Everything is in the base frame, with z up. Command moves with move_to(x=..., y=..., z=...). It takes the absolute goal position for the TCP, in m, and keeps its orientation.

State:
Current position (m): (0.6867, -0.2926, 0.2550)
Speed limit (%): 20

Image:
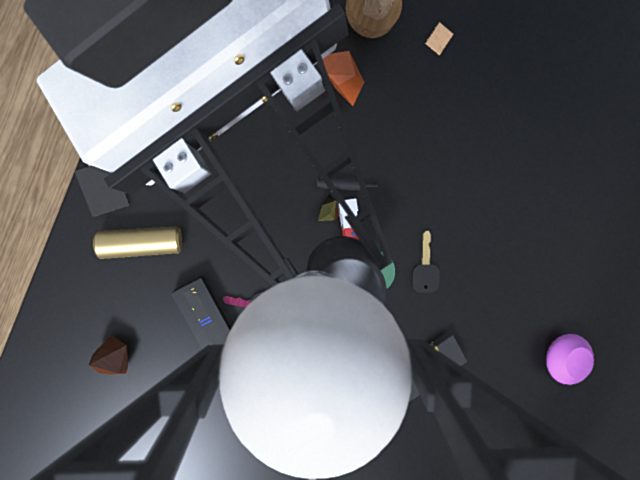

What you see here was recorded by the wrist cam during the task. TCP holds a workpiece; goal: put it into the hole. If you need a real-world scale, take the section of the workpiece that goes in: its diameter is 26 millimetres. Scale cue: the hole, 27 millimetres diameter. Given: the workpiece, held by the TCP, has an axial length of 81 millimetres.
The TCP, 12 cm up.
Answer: move_to(x=0.6867, y=-0.2926, z=0.3750)
